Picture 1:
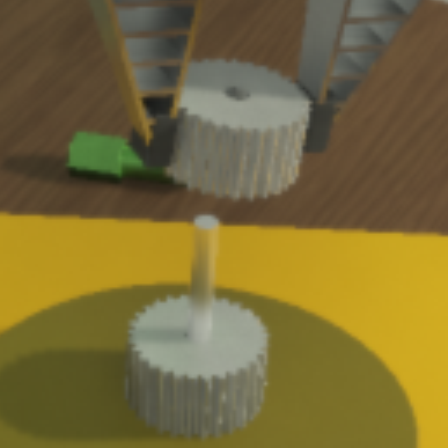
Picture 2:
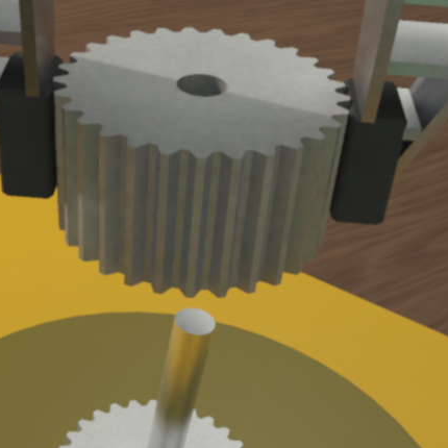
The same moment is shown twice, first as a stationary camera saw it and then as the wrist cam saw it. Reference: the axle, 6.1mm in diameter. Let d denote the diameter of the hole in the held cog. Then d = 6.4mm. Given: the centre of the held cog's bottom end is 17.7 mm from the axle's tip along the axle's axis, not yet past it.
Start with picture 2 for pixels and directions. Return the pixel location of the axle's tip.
(195, 321)
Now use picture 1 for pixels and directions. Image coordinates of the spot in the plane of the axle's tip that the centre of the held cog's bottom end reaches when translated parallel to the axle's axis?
(220, 220)
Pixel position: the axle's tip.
(206, 221)
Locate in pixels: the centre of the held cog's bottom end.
(225, 160)
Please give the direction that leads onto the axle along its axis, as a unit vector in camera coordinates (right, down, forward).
[-0.08, 0.87, 0.48]
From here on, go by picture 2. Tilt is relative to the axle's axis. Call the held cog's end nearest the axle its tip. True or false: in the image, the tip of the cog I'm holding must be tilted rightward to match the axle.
False
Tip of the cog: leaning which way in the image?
Right
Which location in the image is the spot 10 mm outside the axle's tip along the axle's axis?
(207, 267)
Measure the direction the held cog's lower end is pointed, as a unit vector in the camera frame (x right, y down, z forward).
[-0.06, 0.76, 0.65]
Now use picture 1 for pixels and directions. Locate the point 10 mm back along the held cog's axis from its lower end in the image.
(231, 125)
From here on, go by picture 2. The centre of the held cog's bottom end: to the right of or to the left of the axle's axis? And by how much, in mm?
Left, 4 mm
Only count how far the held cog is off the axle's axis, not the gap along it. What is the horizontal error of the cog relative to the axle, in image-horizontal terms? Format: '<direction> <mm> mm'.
left 4 mm
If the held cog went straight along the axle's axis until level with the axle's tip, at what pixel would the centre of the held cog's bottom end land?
(170, 314)
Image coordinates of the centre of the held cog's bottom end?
(191, 216)
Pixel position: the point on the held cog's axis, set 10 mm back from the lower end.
(196, 150)
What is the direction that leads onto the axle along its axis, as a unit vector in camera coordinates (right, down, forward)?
[-0.16, 0.75, 0.64]
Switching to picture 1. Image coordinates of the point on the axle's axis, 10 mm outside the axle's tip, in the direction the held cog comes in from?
(208, 188)
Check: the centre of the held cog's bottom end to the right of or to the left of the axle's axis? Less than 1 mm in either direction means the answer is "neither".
Right
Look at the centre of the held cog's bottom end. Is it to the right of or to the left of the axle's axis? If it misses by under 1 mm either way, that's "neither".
Right
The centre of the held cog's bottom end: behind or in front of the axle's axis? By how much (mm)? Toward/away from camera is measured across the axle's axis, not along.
Behind, 1 mm
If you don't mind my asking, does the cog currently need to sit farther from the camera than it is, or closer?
closer
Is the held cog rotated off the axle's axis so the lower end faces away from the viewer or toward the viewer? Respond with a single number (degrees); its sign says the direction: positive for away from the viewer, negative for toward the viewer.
-3
